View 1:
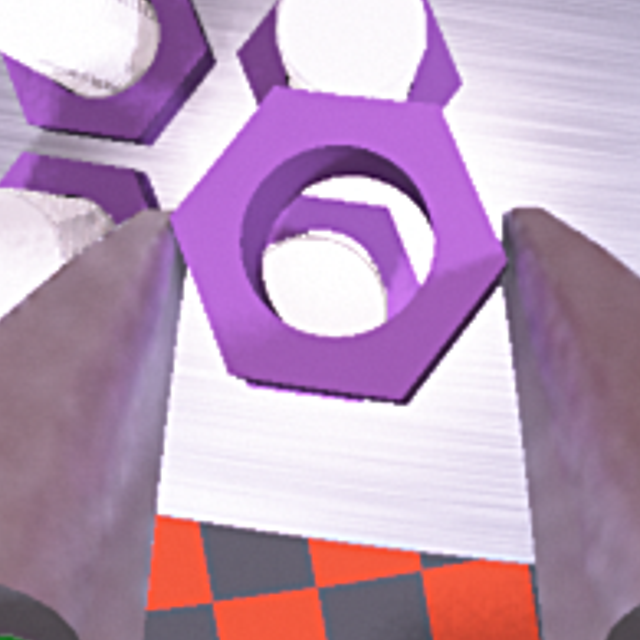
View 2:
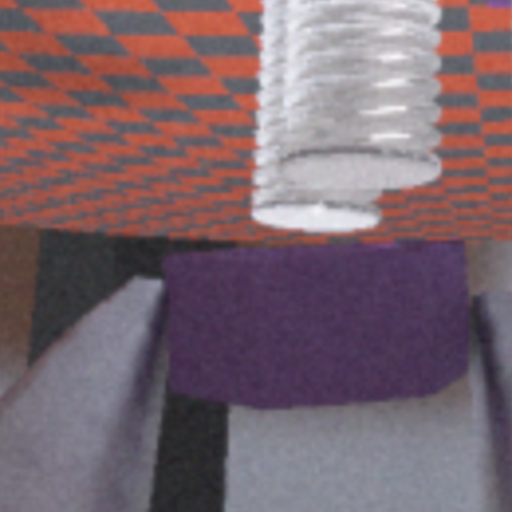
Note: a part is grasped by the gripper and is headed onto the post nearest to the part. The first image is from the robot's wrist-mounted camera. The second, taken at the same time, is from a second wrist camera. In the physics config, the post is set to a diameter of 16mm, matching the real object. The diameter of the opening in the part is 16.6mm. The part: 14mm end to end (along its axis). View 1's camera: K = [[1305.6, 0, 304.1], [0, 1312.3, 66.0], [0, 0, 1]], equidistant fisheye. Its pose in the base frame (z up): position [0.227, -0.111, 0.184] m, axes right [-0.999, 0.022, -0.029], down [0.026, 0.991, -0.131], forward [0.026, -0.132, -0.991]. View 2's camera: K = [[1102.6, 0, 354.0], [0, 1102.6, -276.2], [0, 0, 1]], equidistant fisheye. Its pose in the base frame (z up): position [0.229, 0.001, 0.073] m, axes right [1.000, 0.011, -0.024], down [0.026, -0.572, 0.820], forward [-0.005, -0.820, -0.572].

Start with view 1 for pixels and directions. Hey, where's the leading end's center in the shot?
(349, 263)

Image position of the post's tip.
(311, 312)

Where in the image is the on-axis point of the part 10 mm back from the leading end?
(339, 246)

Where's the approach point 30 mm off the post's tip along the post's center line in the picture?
(302, 333)

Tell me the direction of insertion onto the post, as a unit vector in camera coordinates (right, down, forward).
[0.03, 0.13, 0.99]

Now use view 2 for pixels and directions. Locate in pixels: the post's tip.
(359, 175)

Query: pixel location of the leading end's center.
(316, 249)

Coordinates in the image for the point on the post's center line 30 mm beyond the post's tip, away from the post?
(351, 487)

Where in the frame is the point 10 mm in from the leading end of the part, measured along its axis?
(323, 348)

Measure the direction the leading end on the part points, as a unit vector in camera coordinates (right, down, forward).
[-0.06, -0.90, 0.42]

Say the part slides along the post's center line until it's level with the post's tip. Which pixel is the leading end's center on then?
(319, 184)

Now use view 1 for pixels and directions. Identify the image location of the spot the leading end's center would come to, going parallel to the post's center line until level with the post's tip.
(349, 262)

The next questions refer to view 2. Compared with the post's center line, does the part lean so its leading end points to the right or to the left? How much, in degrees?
Left, 5°

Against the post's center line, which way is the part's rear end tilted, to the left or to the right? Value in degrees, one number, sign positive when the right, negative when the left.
5

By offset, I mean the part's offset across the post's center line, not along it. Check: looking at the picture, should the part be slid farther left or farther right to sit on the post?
Farther right

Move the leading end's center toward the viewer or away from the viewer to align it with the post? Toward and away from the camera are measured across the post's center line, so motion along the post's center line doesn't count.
Toward

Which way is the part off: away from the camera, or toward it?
away

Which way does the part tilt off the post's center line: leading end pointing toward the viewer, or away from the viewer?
Toward

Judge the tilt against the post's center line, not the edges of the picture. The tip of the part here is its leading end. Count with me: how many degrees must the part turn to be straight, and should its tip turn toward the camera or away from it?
10 degrees, away from the camera.

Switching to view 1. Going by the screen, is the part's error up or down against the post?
The error is up on the screen.

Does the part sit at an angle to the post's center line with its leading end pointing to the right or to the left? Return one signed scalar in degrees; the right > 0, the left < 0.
5

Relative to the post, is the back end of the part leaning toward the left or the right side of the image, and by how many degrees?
Toward the left side, 5 degrees
